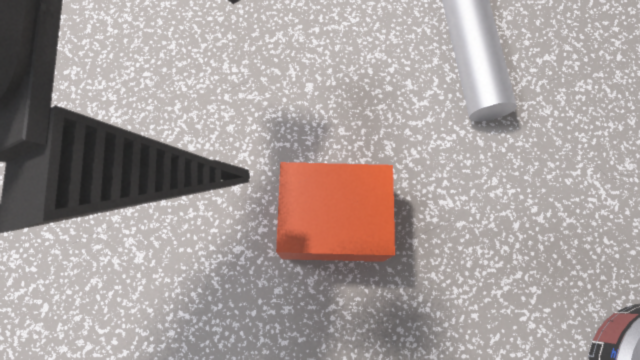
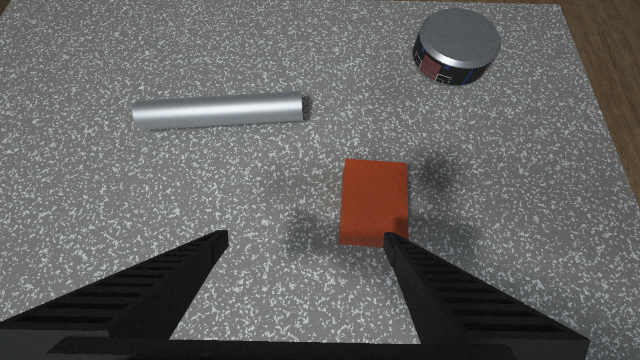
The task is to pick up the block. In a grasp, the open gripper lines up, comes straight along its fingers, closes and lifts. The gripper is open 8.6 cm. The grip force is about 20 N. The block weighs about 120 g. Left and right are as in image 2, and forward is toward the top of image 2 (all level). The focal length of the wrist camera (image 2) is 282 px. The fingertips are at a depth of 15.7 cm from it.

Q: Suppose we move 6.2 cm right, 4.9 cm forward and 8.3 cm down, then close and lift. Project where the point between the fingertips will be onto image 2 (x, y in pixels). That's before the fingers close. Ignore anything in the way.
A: (381, 200)

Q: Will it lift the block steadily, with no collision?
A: Yes

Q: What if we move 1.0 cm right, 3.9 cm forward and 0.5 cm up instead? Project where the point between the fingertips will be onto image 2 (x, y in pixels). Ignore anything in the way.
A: (323, 171)

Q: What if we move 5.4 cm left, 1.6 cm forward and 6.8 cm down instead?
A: (243, 234)

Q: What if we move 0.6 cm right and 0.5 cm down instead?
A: (316, 240)

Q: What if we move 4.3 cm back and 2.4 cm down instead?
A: (306, 321)

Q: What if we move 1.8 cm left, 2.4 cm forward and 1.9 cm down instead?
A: (279, 207)

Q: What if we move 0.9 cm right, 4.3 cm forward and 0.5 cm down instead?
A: (321, 171)

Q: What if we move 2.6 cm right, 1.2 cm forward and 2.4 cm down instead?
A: (347, 226)

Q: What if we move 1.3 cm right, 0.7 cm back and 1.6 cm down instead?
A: (329, 255)
